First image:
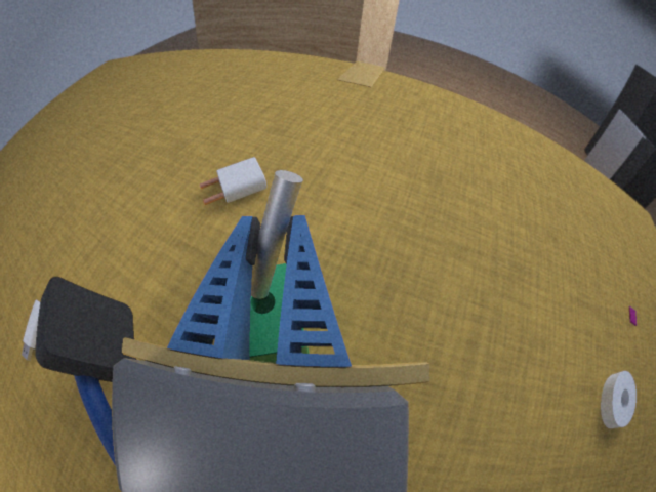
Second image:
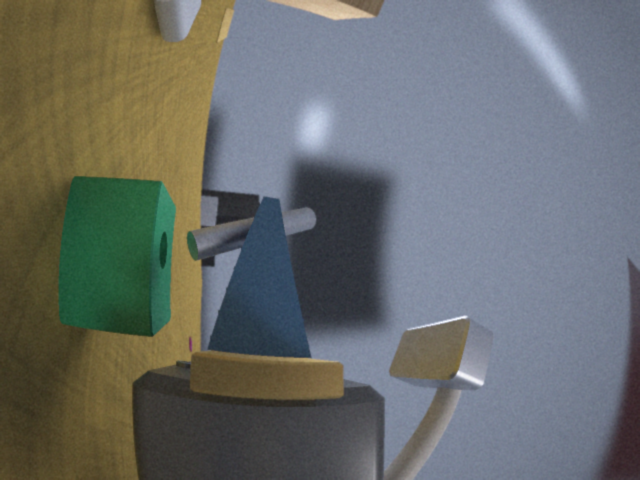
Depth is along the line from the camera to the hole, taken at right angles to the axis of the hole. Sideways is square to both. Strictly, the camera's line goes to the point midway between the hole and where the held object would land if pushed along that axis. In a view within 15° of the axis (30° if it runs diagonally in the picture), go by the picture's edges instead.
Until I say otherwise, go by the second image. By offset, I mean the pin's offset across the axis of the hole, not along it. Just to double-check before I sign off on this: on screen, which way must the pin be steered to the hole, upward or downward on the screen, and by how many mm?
Downward, 2.0 mm
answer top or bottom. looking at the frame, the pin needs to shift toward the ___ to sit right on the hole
bottom
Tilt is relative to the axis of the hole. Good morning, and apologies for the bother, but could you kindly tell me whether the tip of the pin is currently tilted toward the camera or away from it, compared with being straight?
Toward
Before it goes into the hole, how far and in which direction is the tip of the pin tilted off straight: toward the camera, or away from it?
26° toward the camera
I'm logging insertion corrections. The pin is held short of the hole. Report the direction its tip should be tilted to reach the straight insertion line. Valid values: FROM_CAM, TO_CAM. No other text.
FROM_CAM
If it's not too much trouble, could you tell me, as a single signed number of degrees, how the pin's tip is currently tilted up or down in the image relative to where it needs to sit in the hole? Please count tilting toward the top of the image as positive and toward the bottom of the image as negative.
-17°
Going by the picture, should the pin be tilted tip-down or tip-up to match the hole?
tip-up
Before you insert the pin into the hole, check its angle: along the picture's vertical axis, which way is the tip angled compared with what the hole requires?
Down
